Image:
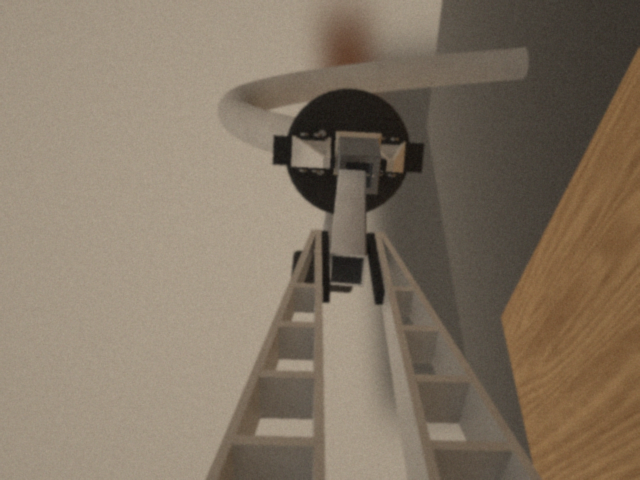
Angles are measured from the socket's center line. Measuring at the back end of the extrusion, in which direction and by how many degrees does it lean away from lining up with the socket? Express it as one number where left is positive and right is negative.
+2°

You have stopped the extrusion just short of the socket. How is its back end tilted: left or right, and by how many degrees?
Left, 2°

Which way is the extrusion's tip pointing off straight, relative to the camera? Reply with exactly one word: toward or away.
away

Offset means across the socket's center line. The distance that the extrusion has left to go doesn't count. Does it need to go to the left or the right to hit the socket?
right
